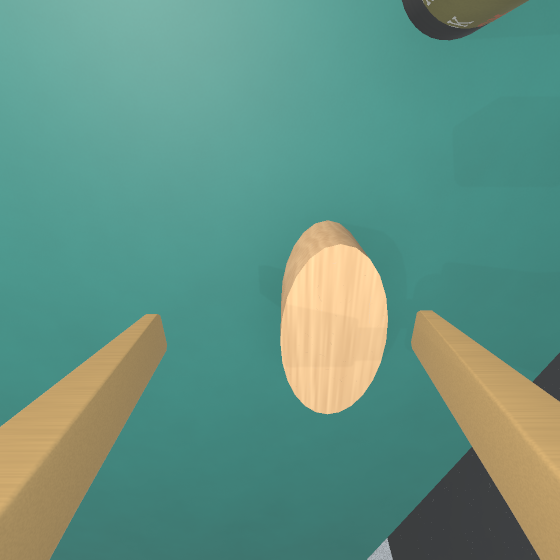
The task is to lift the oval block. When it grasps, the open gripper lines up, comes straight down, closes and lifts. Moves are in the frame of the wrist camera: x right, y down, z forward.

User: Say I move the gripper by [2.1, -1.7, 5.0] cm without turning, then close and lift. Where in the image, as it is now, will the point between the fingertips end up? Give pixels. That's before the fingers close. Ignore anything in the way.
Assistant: [323, 282]

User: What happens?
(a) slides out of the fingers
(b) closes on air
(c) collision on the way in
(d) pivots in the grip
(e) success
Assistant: e

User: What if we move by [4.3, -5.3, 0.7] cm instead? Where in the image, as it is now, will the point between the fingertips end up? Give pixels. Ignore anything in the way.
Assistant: [396, 192]

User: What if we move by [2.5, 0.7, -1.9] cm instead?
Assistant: [370, 362]

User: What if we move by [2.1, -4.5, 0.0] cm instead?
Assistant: [345, 208]

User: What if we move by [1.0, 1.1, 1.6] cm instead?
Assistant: [310, 348]

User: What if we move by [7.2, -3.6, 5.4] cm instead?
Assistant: [414, 248]

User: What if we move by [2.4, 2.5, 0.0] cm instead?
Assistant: [351, 396]

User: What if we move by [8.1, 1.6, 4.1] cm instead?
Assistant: [443, 345]
